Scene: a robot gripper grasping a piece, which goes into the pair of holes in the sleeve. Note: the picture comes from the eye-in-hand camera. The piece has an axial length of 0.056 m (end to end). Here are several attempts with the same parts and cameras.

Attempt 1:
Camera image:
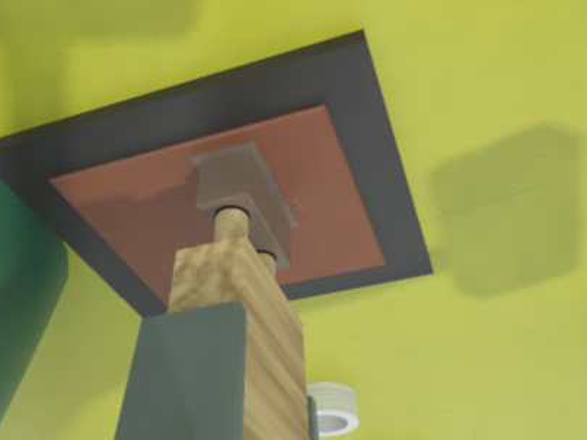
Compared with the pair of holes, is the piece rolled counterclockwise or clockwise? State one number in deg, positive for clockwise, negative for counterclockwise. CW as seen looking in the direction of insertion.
0

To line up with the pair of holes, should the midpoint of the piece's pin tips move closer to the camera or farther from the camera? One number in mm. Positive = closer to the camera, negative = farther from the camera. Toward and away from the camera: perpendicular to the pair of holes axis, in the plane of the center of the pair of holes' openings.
0.0

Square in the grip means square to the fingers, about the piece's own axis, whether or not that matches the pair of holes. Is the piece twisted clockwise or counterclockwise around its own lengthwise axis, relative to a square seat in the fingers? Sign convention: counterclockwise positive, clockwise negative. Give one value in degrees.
0
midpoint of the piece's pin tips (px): [246, 239]
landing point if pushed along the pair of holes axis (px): [246, 238]

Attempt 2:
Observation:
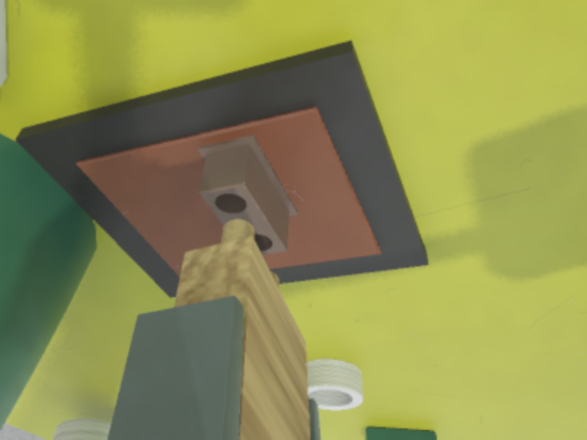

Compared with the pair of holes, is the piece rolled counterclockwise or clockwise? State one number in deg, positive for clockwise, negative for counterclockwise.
2

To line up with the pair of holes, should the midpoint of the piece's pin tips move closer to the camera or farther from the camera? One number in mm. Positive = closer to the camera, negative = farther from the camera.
-4.2

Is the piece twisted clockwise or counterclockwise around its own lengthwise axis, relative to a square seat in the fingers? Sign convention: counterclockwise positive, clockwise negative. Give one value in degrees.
-1
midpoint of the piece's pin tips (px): [251, 254]
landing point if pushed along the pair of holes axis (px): [256, 216]

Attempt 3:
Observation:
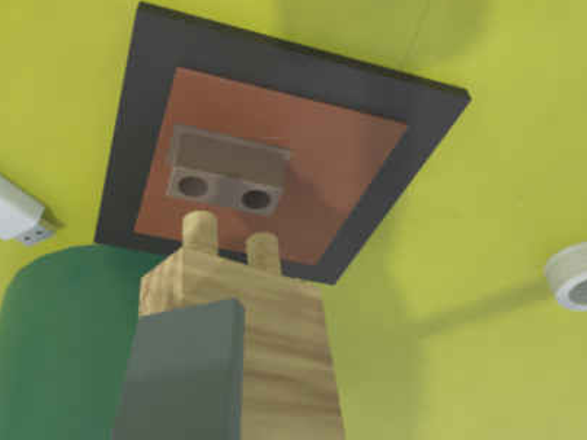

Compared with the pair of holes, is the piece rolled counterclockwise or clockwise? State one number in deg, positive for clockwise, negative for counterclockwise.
22

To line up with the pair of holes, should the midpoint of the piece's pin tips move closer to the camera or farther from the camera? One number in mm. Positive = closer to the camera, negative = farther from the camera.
-11.7

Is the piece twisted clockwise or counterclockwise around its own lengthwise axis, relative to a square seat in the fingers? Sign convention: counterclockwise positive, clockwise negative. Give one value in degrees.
30
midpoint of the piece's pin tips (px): [231, 228]
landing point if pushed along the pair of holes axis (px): [235, 165]

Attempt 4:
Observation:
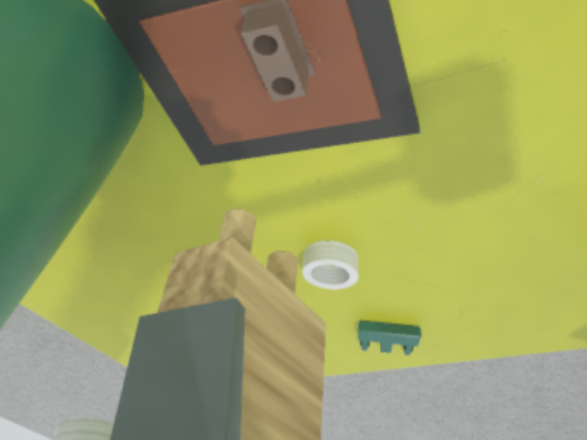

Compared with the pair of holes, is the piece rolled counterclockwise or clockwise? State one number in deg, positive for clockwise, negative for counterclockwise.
-14

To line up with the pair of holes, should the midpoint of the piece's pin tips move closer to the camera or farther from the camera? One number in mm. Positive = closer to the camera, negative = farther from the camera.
-2.9

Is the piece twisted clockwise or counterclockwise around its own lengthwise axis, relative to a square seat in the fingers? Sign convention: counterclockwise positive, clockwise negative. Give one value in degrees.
14
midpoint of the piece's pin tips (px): [262, 238]
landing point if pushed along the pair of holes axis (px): [289, 62]

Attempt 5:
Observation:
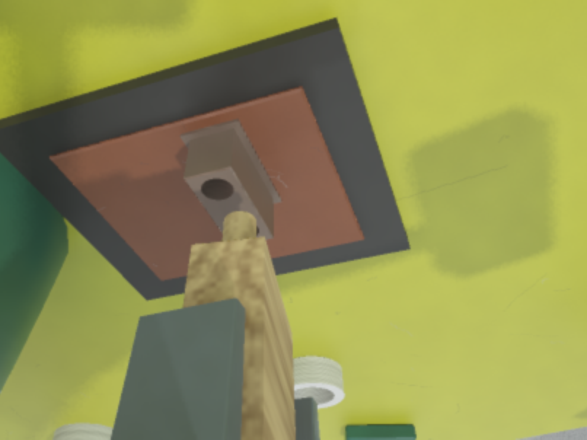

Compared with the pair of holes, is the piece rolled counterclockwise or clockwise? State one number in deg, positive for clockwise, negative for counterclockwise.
10

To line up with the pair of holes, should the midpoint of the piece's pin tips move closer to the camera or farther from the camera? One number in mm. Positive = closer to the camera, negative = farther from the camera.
-2.0

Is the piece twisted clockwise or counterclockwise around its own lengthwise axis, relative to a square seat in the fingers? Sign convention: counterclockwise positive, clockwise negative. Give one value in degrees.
-10
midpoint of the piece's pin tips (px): [248, 244]
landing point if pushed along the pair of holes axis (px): [249, 206]

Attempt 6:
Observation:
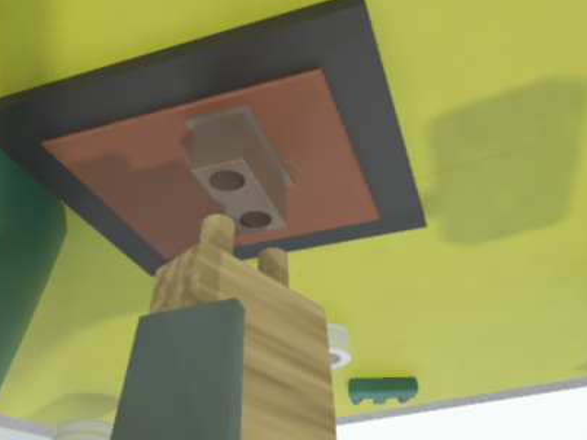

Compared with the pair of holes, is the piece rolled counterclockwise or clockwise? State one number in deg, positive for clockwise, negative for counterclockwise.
-24

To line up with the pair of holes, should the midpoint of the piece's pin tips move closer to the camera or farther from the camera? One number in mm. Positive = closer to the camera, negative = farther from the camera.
6.2

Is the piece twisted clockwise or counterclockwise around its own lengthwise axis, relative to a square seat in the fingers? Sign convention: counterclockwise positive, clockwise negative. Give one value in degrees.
24
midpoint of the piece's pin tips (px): [246, 239]
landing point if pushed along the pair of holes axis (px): [247, 214]
